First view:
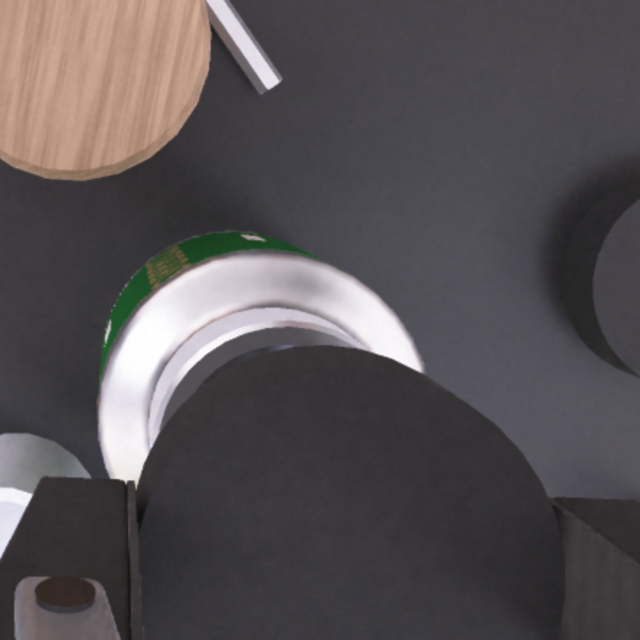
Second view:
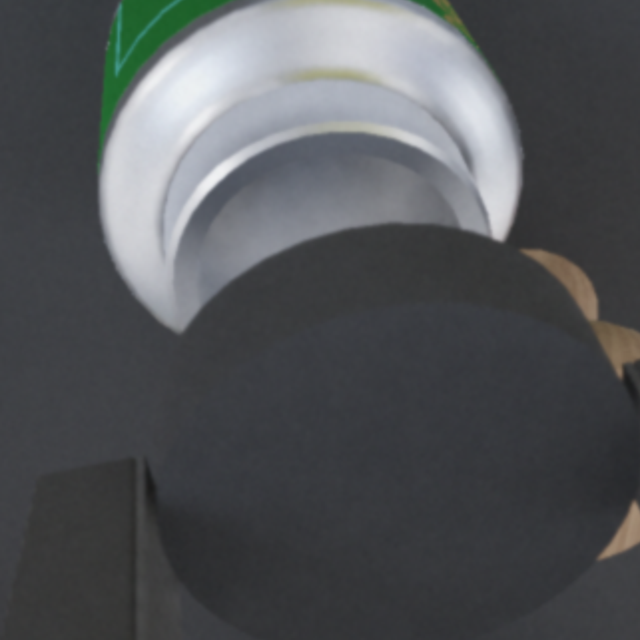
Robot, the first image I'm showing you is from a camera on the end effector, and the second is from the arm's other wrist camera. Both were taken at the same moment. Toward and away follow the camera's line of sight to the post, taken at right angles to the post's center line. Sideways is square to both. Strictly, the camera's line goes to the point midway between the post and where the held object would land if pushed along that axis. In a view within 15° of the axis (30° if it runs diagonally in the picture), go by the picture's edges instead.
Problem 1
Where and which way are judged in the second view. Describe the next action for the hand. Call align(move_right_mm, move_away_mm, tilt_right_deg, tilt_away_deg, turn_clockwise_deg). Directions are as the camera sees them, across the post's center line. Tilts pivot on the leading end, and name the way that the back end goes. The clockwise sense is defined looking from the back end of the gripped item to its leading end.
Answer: align(-1.1, 0.4, 0, 0, 0)
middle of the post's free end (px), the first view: (285, 453)
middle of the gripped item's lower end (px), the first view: (319, 530)
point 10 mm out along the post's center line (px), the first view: (299, 477)
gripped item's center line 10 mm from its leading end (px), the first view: (341, 570)
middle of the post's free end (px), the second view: (331, 274)
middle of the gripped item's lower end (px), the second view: (377, 410)
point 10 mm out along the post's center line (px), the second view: (344, 323)
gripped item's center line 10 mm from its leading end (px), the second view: (395, 480)
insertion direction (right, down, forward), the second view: [-0.09, -0.55, 0.83]
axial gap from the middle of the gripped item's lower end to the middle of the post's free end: 26 mm
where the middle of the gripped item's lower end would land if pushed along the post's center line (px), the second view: (339, 269)
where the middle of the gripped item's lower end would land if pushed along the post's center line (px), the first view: (278, 455)
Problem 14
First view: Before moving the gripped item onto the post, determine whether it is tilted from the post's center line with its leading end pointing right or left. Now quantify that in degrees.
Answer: 0 degrees
